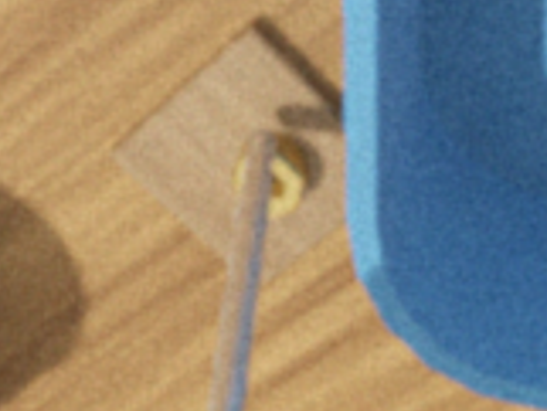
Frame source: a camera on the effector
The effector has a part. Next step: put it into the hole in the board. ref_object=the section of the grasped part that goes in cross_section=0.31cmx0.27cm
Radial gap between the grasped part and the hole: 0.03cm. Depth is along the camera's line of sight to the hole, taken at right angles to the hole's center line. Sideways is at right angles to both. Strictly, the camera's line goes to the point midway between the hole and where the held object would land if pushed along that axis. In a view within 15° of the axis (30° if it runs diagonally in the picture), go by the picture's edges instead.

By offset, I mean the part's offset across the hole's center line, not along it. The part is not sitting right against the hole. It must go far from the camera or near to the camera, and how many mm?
Far from the camera, by 5.2 mm.
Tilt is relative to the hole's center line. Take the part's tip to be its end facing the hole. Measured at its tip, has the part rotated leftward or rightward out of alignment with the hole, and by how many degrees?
Leftward, 6°
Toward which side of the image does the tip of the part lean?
Left
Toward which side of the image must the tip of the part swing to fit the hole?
Right
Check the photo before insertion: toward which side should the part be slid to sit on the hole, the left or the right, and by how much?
The right, 2.0 mm
